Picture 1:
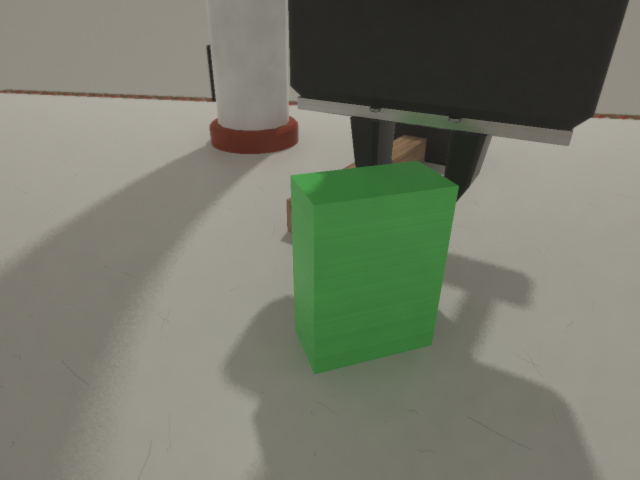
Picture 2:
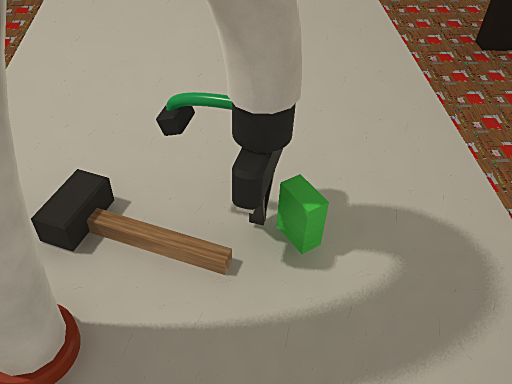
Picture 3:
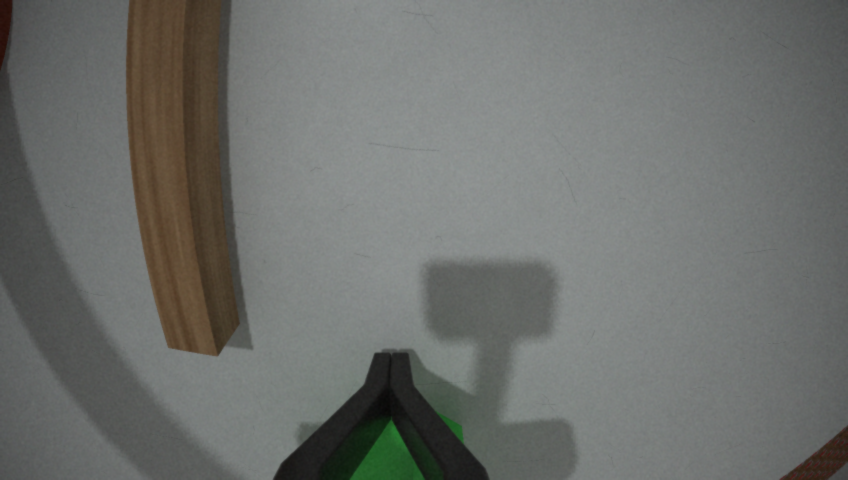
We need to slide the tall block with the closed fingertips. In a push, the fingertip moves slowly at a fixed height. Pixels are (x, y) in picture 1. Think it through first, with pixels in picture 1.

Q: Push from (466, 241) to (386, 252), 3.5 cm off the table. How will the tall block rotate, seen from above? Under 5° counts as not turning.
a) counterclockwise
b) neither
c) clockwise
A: Center of mass: (366, 266)
Looking along the push, its line passes 1.0 cm right of the center of mass.
Pushing on the right turns it counterclockwise.
Answer: a
